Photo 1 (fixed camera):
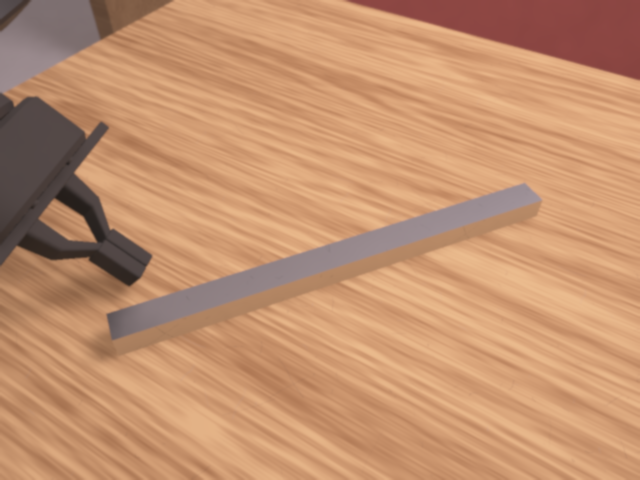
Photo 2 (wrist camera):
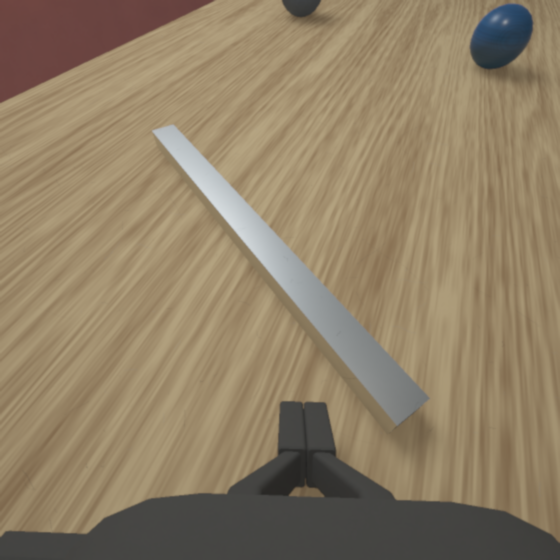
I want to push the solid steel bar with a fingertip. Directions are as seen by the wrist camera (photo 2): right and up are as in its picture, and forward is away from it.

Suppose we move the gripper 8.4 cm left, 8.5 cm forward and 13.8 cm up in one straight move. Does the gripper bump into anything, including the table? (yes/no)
no

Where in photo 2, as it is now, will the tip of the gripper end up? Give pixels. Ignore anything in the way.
[165, 152]
